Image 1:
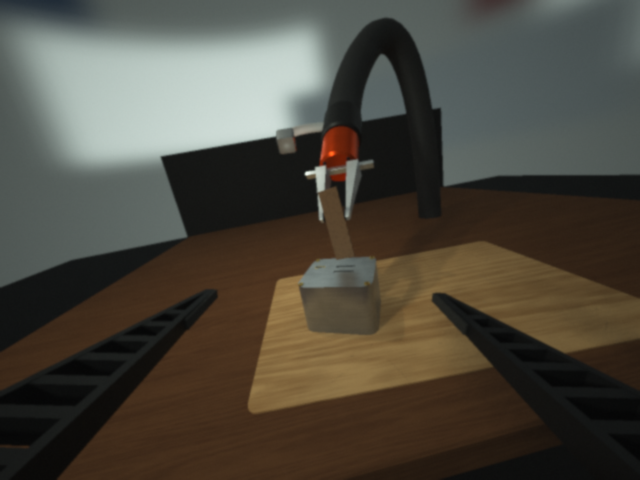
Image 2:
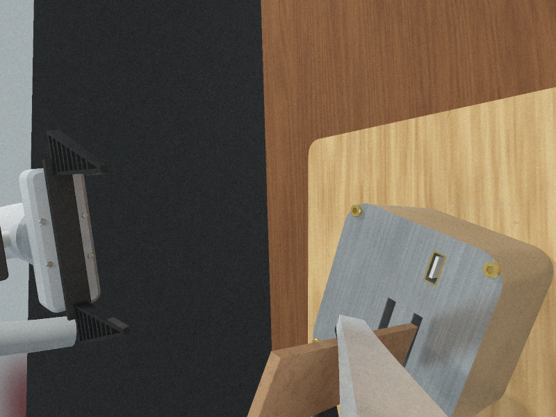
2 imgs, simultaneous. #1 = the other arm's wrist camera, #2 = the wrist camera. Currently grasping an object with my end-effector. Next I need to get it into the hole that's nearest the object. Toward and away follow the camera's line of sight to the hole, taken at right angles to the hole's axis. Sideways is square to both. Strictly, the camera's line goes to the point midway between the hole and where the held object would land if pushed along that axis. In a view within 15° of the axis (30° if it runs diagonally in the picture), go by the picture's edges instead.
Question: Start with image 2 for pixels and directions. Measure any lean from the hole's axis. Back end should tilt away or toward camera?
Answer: away
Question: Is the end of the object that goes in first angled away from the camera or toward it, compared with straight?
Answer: away
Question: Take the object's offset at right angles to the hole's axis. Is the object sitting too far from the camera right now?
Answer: No
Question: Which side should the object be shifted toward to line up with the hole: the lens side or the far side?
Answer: the far side
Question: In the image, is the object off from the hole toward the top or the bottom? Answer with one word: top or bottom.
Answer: bottom
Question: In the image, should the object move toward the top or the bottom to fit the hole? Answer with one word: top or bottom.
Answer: top
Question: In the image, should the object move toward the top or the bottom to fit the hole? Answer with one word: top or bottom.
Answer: top
